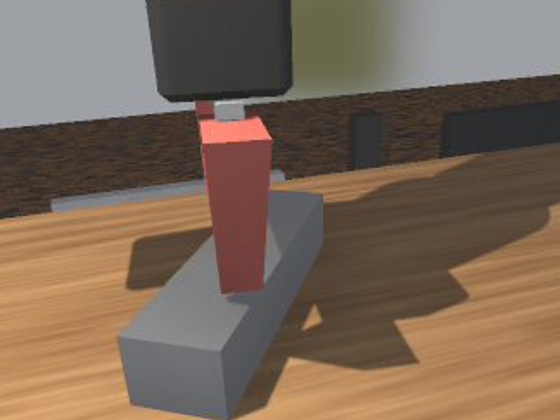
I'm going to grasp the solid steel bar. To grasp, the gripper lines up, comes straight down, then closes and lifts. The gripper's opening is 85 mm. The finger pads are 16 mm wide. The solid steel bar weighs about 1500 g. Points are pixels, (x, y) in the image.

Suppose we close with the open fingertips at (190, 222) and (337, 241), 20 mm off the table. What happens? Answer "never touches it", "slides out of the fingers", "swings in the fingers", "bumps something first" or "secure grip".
swings in the fingers
